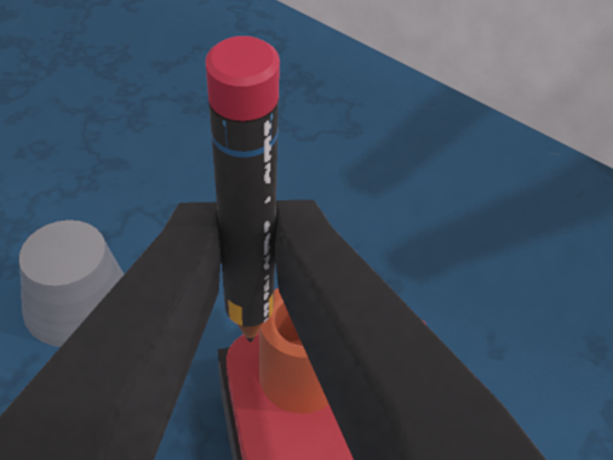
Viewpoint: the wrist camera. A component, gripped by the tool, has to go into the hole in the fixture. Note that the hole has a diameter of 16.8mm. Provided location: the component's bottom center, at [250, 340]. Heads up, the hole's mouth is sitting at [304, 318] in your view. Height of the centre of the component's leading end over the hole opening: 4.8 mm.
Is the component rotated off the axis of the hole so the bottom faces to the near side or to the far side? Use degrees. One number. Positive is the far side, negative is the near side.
5
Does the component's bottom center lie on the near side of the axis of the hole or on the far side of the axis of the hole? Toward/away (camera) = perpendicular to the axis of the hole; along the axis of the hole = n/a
near side
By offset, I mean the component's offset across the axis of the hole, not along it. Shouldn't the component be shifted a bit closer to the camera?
No
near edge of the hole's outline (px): [304, 343]
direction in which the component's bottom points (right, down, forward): [0.01, 0.63, 0.78]
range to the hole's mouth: 21.4 cm
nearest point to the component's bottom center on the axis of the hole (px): [304, 308]
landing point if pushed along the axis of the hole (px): [250, 349]
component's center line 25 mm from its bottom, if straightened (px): [248, 282]
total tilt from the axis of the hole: 5°
